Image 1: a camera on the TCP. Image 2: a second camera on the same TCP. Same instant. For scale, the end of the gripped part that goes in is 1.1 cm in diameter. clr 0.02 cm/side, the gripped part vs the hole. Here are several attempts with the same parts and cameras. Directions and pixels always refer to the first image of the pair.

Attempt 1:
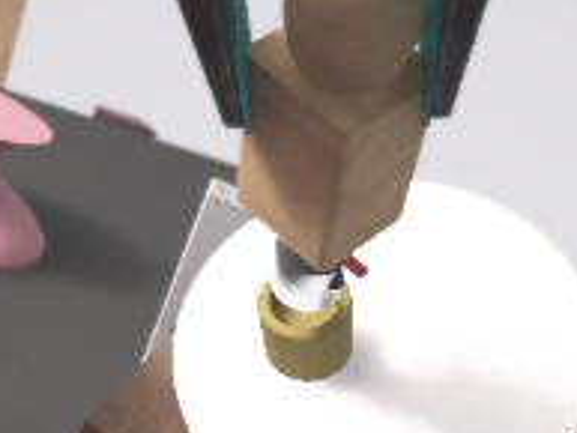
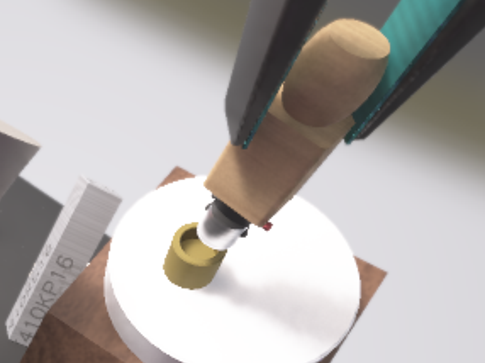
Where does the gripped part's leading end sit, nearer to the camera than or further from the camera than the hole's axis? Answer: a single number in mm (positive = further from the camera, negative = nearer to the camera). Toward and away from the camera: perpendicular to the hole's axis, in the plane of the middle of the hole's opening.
-4.3
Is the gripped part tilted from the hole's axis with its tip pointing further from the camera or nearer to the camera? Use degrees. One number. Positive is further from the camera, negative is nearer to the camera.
-1
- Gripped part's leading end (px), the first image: (306, 284)

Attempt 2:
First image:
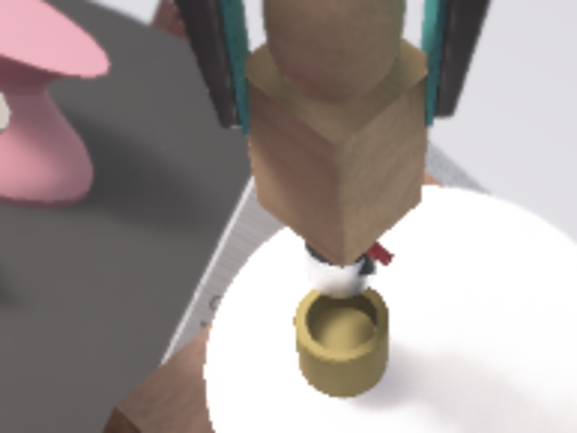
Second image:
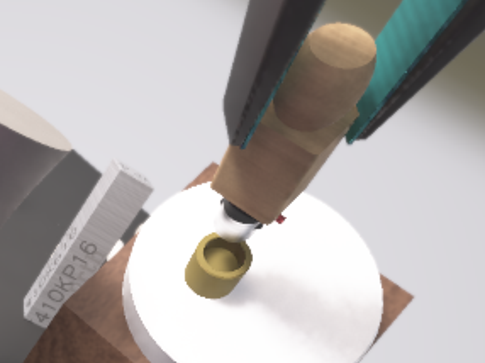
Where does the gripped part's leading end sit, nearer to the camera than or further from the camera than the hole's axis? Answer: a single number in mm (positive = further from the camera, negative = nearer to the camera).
3.6
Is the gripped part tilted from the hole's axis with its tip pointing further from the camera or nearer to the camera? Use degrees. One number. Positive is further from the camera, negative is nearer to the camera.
-1
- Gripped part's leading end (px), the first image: (341, 269)
